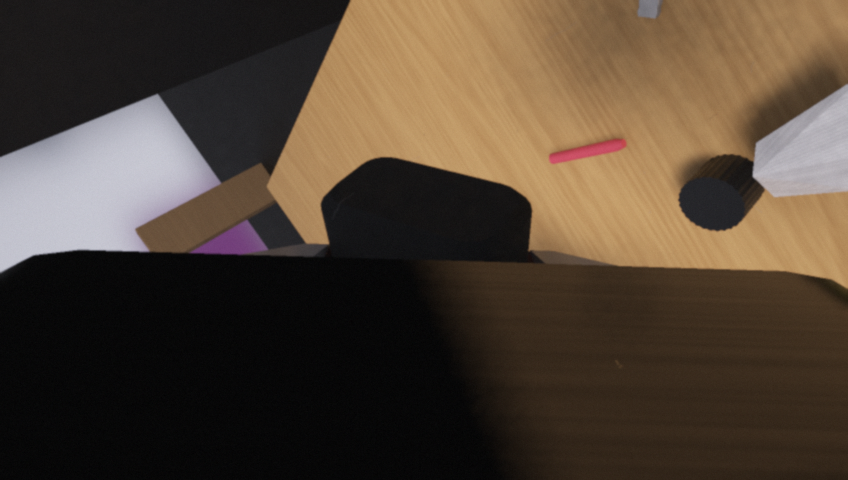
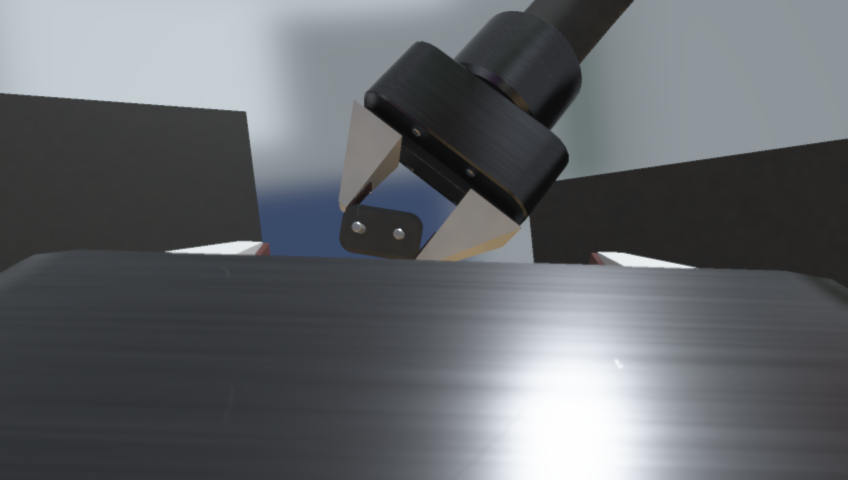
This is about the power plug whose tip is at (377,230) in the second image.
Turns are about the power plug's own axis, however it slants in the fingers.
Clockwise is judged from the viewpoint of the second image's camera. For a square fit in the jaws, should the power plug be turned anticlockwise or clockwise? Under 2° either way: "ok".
Clockwise

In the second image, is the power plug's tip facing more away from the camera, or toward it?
Toward
